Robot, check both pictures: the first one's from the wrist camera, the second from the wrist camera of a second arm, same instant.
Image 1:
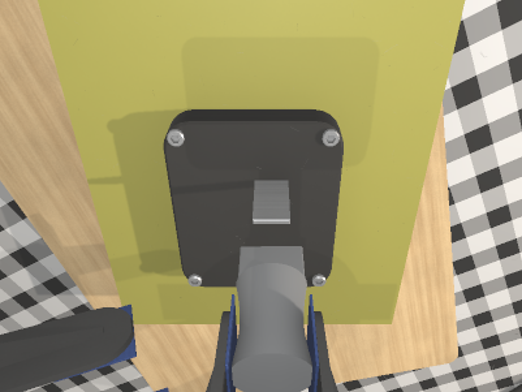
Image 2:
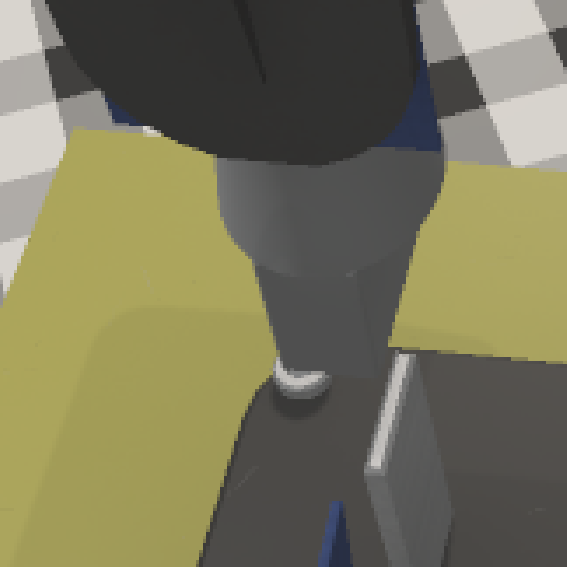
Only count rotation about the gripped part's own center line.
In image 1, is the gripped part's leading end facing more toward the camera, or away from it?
away
